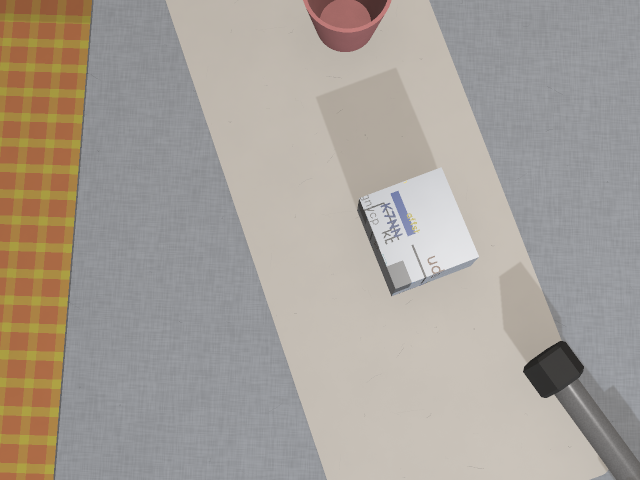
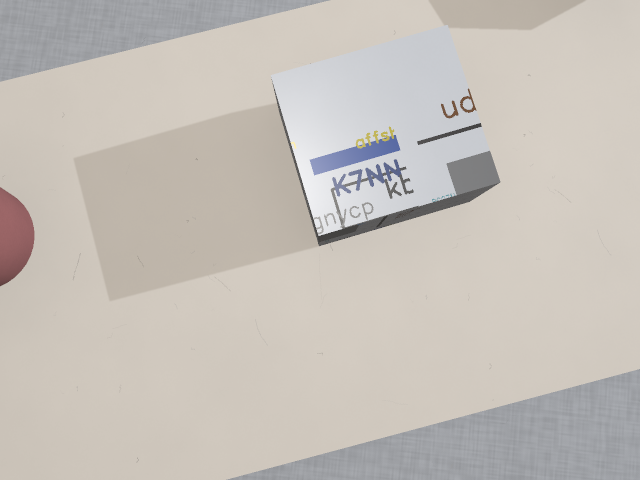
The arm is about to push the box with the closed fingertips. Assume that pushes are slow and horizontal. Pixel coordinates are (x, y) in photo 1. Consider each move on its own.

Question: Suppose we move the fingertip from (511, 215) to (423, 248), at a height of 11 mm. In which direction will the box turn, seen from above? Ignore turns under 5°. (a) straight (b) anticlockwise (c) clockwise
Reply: c

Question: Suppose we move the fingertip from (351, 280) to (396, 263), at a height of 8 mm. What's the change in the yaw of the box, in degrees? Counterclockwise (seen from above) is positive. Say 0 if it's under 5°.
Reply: 10

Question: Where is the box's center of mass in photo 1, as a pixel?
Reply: (416, 232)
